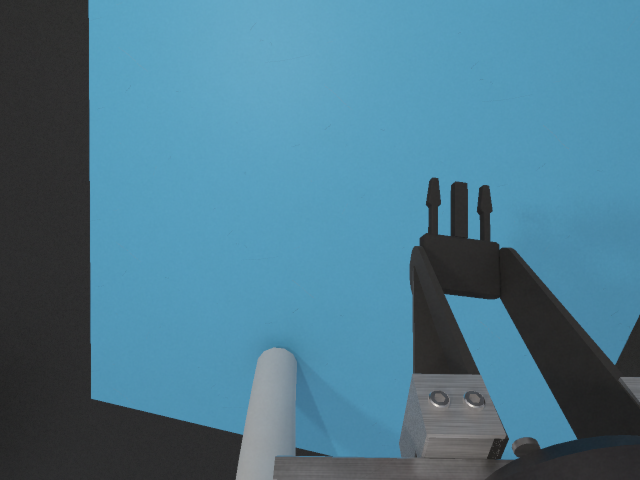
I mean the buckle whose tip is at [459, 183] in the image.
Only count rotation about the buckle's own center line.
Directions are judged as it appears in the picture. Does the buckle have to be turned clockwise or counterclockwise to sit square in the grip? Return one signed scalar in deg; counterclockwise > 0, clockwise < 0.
6.4
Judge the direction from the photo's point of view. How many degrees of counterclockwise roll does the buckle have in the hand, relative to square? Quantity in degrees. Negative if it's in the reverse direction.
-6.4
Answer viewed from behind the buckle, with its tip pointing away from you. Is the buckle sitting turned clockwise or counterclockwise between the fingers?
Clockwise
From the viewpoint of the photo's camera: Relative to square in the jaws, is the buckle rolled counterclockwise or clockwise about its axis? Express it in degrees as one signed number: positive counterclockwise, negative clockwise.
-6.4
